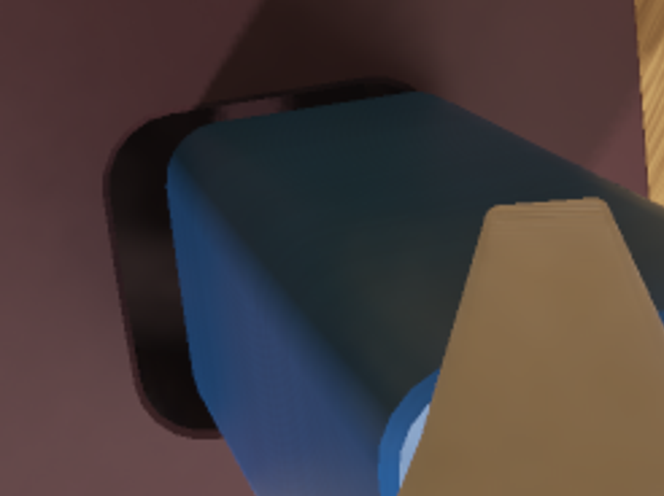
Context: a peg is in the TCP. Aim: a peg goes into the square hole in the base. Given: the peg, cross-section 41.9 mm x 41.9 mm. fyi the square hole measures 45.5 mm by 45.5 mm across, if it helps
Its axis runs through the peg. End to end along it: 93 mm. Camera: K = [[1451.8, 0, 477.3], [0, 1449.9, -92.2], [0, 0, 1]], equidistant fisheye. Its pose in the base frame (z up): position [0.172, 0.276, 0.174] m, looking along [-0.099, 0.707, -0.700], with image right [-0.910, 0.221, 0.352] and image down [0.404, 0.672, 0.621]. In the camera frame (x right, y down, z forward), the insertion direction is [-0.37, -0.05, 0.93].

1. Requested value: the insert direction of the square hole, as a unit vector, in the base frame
[0.22, 0.54, -0.81]
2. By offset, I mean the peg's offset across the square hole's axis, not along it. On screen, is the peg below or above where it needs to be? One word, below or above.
above
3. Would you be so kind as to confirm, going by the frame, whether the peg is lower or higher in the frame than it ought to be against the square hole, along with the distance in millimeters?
Higher, 1 mm
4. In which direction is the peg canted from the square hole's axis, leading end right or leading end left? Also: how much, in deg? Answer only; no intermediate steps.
0°
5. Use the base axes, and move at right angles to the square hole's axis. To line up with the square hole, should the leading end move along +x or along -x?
+x
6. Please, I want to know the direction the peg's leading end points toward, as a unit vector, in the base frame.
[0.22, 0.54, -0.81]
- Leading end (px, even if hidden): (329, 254)
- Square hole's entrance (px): (290, 262)
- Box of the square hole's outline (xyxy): [100, 73, 463, 445]
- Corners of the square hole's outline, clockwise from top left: (100, 126), (431, 73), (463, 378), (152, 445)
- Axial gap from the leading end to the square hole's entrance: 0.1 cm
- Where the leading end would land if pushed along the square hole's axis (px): (326, 252)
